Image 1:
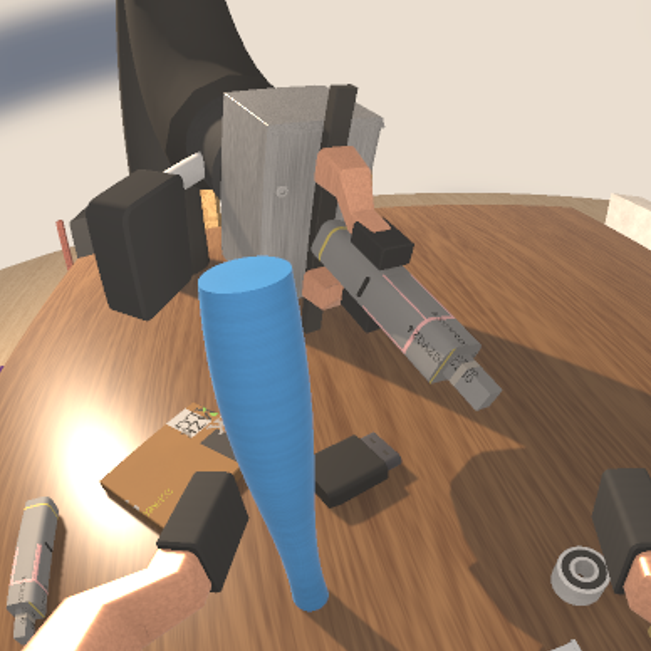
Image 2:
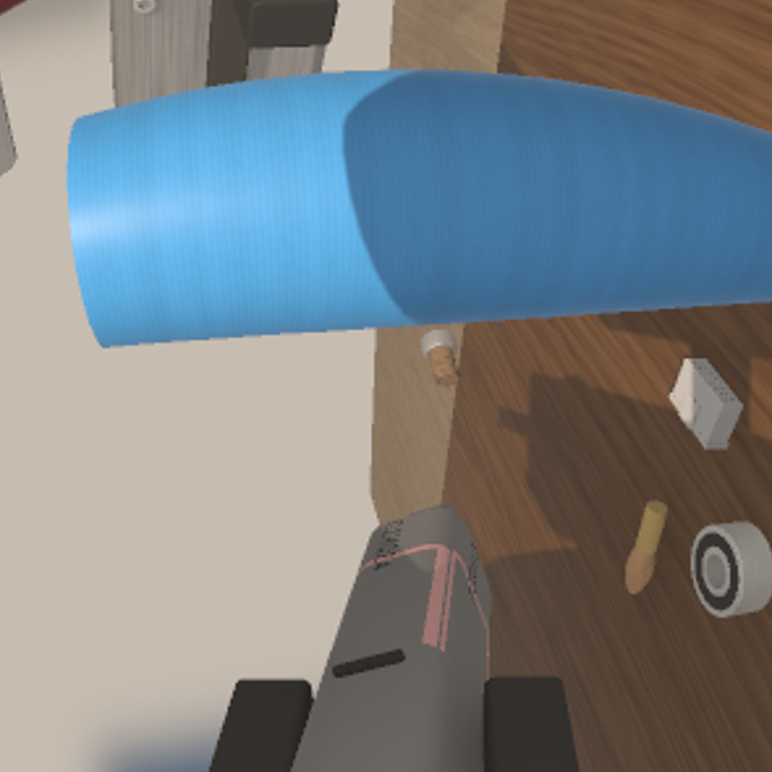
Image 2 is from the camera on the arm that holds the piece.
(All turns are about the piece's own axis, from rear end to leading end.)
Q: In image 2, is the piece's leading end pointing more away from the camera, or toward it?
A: Away
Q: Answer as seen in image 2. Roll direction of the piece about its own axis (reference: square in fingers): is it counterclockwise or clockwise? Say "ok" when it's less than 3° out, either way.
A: Counterclockwise
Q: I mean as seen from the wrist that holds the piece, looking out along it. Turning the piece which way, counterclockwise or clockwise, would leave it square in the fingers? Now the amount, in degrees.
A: Clockwise, 18°
